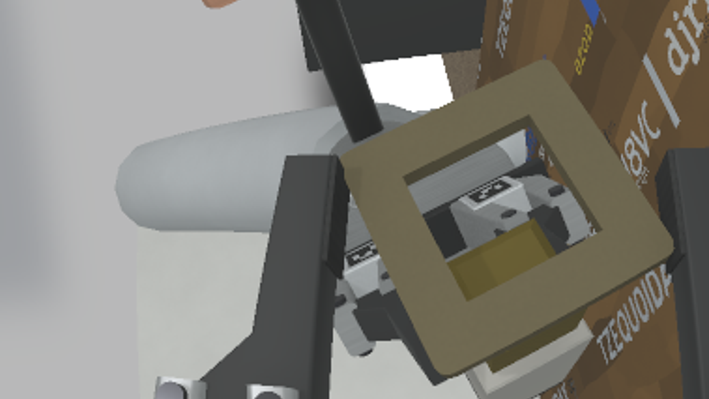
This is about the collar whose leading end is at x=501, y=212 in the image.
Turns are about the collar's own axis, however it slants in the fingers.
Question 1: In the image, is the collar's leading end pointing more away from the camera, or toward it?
Away

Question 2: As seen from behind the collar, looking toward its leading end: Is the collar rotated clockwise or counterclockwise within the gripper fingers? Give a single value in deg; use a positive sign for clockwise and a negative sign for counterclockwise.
-27.1

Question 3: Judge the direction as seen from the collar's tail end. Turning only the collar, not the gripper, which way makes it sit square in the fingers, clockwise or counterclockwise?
Clockwise
